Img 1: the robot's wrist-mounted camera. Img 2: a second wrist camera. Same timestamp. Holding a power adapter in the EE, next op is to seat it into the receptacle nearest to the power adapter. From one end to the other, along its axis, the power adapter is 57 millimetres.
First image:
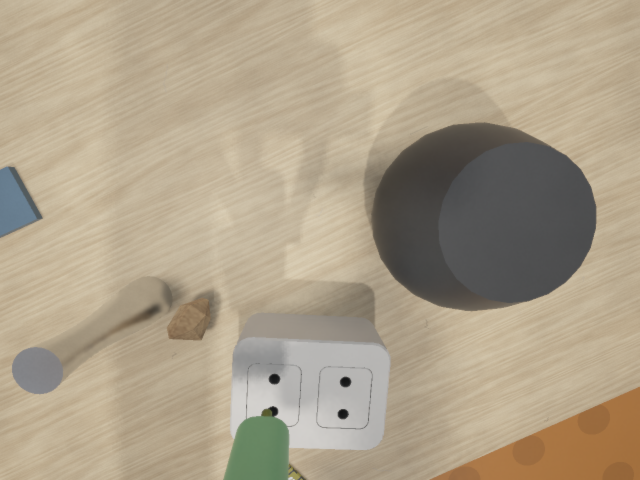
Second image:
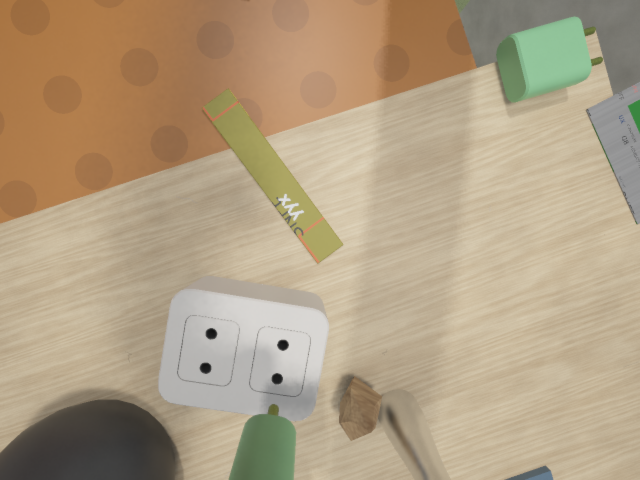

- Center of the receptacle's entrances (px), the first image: [273, 395]
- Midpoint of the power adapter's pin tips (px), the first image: [265, 435]
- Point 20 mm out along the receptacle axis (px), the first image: [269, 422]
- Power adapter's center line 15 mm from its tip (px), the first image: [261, 465]
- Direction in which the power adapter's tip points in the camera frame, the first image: [-0.05, -0.04, 1.00]
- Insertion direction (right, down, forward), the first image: [-0.03, -0.10, 0.99]
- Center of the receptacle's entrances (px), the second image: [280, 362]
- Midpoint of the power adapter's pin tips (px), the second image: [270, 429]
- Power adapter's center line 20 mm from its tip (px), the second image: [262, 473]
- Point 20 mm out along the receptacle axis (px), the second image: [277, 382]
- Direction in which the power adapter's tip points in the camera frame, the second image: [0.00, -0.10, 0.99]
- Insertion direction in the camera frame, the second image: [-0.04, -0.04, 1.00]
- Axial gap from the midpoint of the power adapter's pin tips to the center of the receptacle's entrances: 38.3 mm
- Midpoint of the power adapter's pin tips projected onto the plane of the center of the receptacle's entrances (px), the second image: [277, 378]
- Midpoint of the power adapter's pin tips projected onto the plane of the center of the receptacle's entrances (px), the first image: [274, 379]

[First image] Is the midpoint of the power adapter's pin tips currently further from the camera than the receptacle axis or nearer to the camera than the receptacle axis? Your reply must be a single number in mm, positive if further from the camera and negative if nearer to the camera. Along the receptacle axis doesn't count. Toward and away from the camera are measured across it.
-9.4

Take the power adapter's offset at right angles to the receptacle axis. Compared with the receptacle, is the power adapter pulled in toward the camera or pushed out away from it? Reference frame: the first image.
Pulled in

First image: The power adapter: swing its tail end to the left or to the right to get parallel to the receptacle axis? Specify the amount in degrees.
Left, 1°

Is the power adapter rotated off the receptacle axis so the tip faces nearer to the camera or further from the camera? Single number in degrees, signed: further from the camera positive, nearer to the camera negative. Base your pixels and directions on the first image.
4

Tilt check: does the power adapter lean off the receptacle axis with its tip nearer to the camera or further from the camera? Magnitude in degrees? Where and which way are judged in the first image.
Further, 4°
